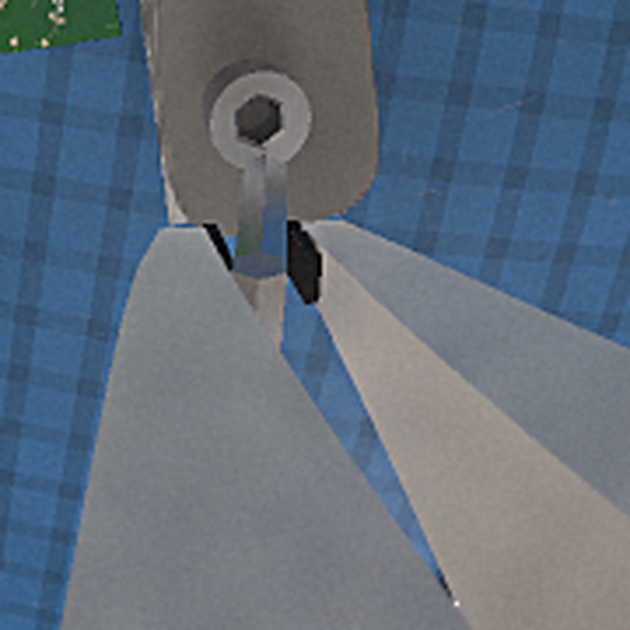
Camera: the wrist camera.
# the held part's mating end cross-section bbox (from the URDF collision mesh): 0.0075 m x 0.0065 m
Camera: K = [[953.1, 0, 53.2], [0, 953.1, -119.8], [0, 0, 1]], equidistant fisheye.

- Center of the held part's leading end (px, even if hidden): (265, 173)
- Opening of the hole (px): (261, 121)
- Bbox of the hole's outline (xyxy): [238, 98, 283, 144]
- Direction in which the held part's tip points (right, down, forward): [0.23, -0.07, 0.97]
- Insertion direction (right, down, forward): [0.00, -0.02, 1.00]
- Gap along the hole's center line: 7.2 mm
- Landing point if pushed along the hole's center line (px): (255, 159)
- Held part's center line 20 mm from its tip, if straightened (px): (295, 218)
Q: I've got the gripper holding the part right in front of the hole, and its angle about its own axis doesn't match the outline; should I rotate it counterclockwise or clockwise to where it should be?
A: Rotate it 8.2° counterclockwise.
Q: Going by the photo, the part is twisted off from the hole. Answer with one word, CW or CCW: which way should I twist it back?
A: CCW
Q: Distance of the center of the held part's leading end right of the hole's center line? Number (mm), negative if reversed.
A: -0.6
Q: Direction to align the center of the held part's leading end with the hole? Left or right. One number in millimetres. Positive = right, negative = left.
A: 0.6
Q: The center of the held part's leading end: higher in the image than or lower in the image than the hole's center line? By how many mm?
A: 6.6 mm lower
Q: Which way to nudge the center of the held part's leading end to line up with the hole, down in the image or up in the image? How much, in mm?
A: 6.6 mm up
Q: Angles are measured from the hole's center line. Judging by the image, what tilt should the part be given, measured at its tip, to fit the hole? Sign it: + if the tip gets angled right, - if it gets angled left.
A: -13.4°
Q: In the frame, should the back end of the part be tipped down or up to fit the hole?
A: up
